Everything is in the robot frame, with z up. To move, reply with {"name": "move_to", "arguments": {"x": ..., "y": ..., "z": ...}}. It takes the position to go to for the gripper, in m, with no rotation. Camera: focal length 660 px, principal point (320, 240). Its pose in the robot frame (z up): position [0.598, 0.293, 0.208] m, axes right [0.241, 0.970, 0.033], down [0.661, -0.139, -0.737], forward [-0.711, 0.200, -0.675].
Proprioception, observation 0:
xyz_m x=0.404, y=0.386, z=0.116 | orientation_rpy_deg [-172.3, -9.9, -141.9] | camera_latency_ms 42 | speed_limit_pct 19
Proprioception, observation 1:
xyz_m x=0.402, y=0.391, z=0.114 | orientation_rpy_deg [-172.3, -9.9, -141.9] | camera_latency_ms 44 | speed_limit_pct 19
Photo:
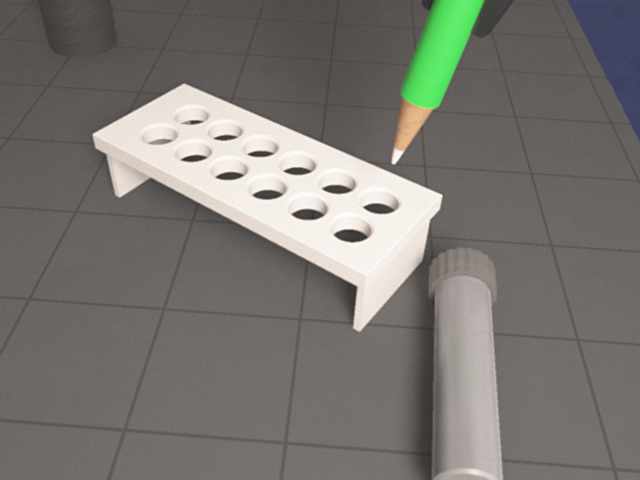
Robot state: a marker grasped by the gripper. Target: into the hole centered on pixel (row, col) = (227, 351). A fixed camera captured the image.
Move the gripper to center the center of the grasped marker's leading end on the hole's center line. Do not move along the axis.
{"name": "move_to", "arguments": {"x": 0.414, "y": 0.372, "z": 0.114}}
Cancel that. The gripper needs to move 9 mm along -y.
{"name": "move_to", "arguments": {"x": 0.402, "y": 0.382, "z": 0.114}}
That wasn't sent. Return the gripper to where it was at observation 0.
{"name": "move_to", "arguments": {"x": 0.404, "y": 0.386, "z": 0.116}}
